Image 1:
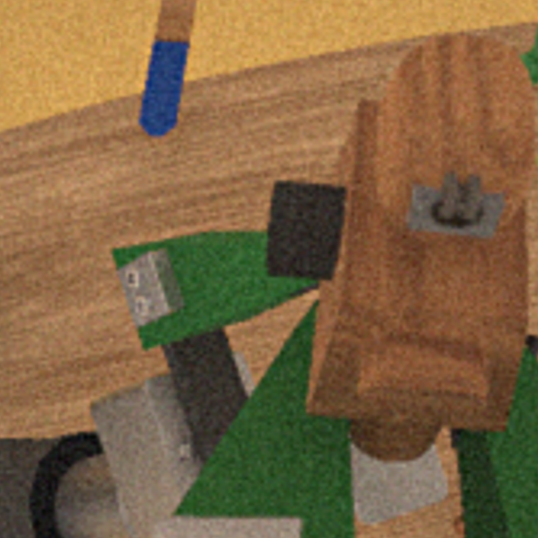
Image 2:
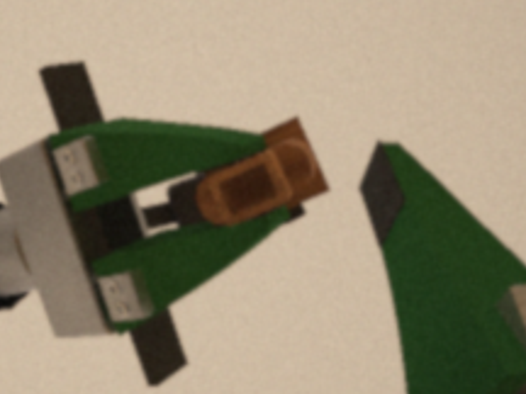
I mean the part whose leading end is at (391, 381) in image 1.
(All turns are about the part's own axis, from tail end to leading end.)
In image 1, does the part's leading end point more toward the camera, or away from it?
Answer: Away

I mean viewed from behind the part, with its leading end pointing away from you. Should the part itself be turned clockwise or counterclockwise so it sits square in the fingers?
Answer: Counterclockwise

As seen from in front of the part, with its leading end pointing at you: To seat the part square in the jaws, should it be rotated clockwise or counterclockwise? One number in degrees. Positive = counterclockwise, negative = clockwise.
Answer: -5.8
